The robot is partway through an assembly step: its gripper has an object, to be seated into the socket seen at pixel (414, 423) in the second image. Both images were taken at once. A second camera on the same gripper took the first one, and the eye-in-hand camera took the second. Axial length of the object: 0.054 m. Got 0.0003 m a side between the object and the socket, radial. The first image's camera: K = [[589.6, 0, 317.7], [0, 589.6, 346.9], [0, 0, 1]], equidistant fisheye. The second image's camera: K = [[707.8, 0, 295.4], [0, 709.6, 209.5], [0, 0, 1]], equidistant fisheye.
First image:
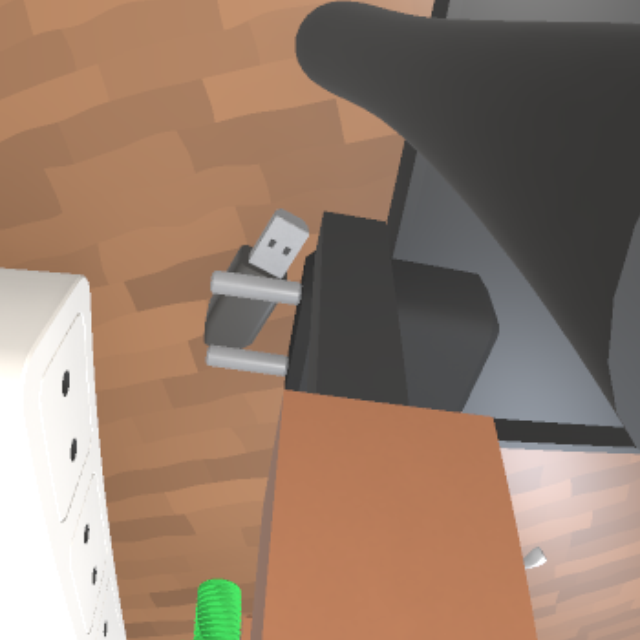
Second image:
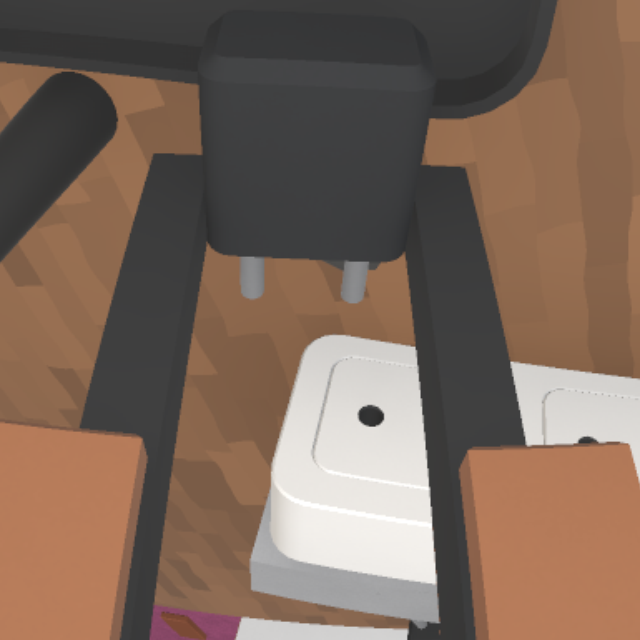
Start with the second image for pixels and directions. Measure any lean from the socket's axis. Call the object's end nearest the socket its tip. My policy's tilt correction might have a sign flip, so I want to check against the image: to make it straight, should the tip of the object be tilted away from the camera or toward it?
The tip should be tilted toward the camera.
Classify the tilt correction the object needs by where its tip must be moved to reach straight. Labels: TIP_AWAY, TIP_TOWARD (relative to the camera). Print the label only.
TIP_TOWARD
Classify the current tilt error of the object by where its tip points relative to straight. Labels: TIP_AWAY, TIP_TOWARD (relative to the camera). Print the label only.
TIP_AWAY
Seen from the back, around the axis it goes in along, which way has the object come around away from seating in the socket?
Counterclockwise
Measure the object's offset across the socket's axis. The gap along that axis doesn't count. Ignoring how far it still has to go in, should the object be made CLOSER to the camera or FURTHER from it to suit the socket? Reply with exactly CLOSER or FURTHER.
CLOSER
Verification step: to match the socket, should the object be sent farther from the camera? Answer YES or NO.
NO
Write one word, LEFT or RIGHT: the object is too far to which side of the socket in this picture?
LEFT
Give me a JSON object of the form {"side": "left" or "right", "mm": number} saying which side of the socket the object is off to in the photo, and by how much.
{"side": "left", "mm": 26.4}
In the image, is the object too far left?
Yes
